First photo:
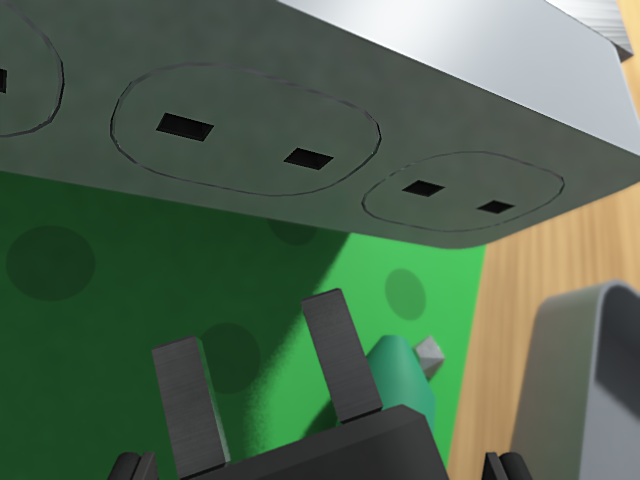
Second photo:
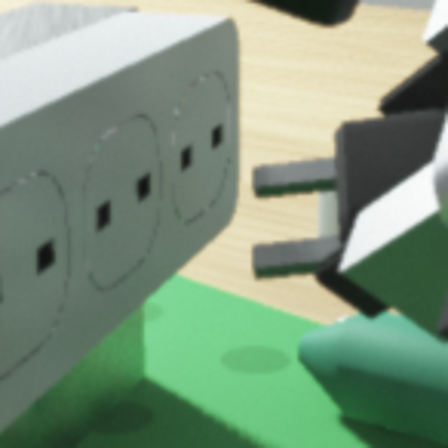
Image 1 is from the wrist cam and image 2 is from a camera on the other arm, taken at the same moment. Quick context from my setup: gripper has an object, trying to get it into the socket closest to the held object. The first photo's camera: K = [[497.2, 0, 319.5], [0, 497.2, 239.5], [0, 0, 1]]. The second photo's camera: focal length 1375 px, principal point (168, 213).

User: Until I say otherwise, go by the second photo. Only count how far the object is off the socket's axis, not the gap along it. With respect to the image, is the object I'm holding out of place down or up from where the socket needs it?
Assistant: down
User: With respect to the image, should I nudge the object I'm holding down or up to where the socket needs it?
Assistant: up
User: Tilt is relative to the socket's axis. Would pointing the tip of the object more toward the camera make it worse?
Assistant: Yes
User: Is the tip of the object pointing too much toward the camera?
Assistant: Yes
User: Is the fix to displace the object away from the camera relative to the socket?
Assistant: No
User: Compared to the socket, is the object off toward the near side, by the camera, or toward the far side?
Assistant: Toward the far side, 0.8 mm.
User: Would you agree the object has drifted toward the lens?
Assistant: No
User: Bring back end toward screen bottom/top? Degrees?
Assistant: Toward screen bottom, 11.7°
